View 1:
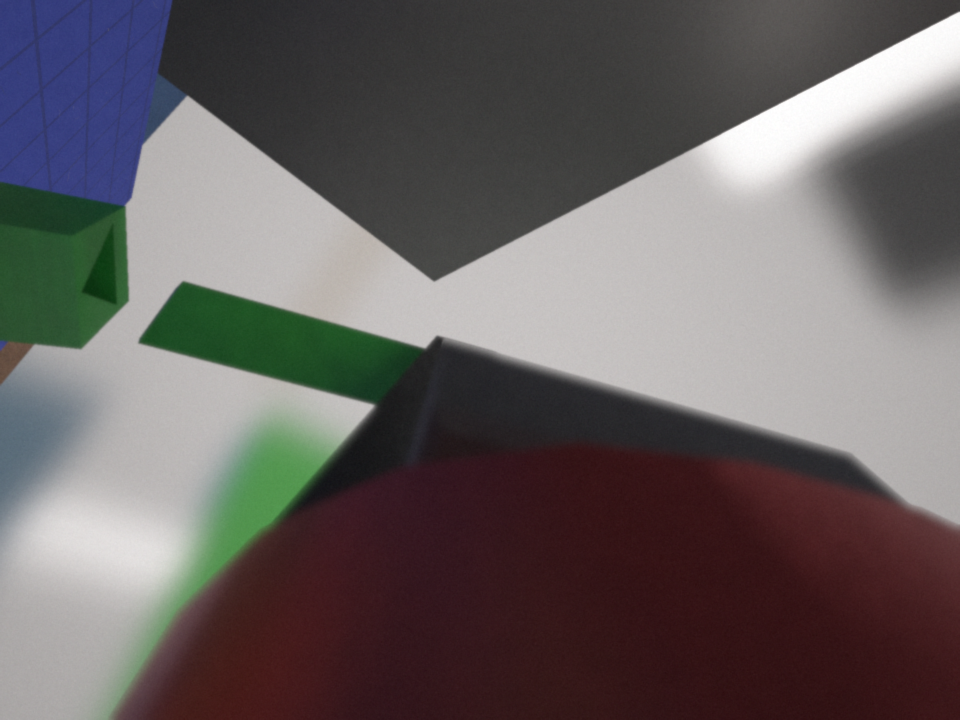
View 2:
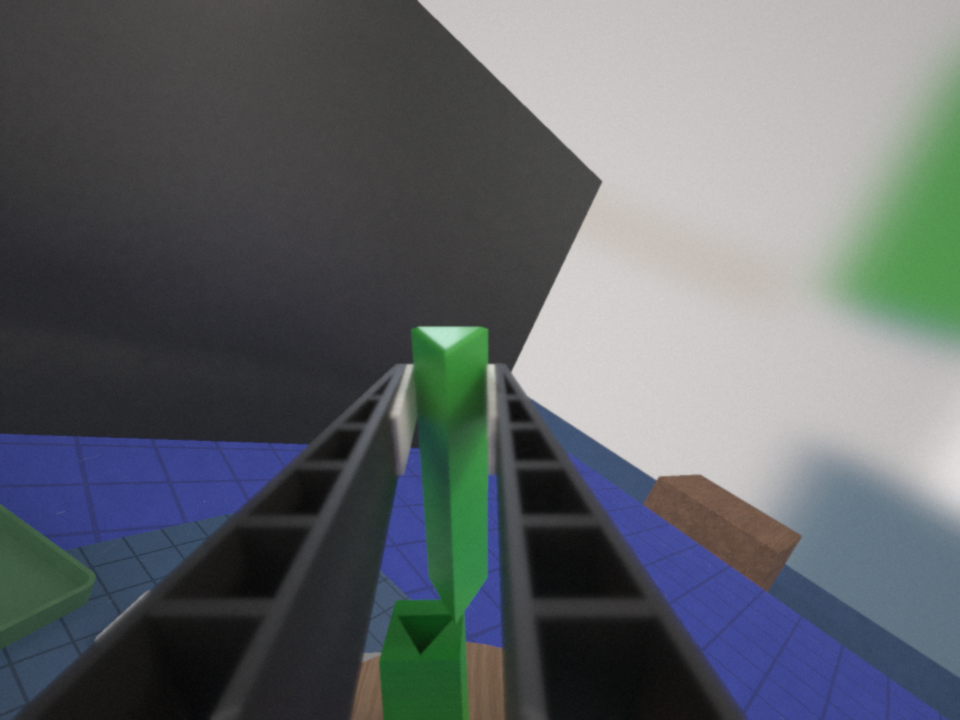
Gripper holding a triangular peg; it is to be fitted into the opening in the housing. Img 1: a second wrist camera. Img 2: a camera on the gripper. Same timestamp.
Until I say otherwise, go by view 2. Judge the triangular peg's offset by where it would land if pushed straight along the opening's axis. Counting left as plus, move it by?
10.4 mm

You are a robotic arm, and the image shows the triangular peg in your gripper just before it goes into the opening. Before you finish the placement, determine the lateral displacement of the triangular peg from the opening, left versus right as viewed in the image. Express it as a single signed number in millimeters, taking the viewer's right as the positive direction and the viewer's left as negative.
+10.4 mm

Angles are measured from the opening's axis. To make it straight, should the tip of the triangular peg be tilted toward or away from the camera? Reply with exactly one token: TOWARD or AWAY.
TOWARD

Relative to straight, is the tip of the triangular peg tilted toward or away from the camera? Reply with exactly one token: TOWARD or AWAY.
AWAY

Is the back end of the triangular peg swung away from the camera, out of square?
No
